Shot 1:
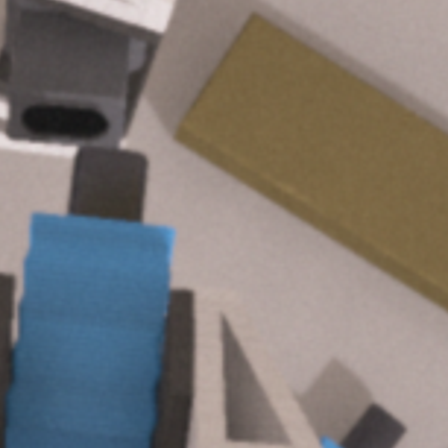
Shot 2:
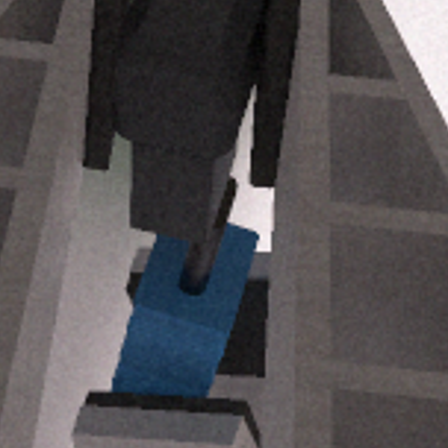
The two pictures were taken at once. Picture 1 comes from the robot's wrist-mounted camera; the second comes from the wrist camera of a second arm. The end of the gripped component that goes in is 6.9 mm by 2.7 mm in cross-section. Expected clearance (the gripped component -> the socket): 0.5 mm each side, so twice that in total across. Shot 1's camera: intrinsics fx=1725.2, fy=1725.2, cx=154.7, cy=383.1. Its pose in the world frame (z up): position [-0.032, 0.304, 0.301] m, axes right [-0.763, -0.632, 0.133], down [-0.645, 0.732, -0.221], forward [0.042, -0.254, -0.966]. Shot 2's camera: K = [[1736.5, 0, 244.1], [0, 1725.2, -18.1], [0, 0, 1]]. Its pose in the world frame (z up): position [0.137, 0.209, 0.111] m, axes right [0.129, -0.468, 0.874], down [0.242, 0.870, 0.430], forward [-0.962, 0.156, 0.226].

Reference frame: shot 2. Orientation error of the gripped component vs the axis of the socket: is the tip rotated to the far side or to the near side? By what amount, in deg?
0°

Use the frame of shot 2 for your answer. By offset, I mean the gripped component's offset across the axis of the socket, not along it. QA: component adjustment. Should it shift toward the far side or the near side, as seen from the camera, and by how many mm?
Near side, 4 mm

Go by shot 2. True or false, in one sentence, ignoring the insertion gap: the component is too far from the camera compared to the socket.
True, it is too far from the camera.

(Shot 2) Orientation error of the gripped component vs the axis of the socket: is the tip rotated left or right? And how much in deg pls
8° right

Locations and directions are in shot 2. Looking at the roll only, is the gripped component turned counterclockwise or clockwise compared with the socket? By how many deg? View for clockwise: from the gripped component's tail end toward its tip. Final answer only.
0°

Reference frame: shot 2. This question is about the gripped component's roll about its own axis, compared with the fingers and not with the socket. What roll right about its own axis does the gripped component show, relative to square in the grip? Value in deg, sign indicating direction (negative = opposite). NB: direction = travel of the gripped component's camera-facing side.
0
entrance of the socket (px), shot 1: (64, 122)
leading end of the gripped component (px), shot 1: (111, 156)
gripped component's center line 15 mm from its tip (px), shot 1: (95, 294)
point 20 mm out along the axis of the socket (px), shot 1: (45, 282)
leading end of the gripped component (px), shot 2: (218, 200)
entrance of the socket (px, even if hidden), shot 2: (184, 190)
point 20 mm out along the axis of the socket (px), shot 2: (175, 325)
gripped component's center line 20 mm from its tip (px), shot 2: (180, 324)
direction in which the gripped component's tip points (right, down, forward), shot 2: [0.20, -0.70, -0.69]
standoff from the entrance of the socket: 6 mm
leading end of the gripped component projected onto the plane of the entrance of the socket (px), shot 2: (222, 156)
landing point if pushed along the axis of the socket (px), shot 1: (116, 110)
